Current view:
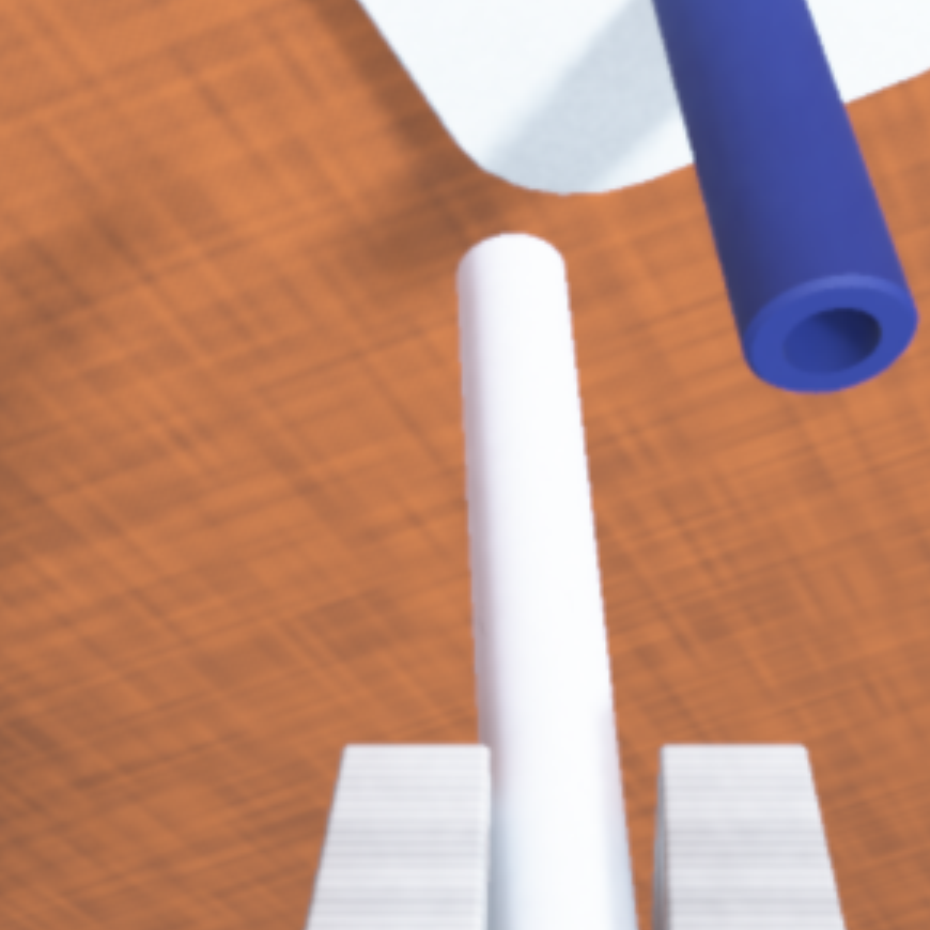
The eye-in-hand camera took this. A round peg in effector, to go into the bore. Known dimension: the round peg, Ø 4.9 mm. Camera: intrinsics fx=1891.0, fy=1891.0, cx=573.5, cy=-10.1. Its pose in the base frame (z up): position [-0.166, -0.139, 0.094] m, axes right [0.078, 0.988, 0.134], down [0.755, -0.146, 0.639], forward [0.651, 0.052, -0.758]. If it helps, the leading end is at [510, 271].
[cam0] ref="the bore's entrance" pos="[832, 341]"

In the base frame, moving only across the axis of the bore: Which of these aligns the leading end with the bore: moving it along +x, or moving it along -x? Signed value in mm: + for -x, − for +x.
-10.8

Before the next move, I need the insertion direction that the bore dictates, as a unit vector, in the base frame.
[0.00, 0.00, -1.00]

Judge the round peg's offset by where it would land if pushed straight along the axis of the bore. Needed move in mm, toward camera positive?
-12.4 mm

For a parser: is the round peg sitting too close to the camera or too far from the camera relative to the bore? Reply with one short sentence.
It is too close to the camera.

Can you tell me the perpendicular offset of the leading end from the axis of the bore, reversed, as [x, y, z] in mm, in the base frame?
[10.8, 15.6, 0.0]

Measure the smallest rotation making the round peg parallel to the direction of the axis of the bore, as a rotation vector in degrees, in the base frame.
[-3, 5, 0]

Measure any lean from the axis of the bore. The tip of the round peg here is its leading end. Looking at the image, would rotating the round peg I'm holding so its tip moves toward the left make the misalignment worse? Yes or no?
No

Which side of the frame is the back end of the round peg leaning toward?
Left

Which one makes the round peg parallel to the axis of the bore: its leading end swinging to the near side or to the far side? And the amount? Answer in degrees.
5° to the near side

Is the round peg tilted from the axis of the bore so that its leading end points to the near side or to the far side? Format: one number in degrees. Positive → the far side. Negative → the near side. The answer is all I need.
5

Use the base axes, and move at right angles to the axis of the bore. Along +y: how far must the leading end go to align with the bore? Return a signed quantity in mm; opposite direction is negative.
15.6
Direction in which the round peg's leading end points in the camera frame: [-0.08, -0.58, 0.81]
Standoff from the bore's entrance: 1.5 mm
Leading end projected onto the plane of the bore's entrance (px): [506, 246]
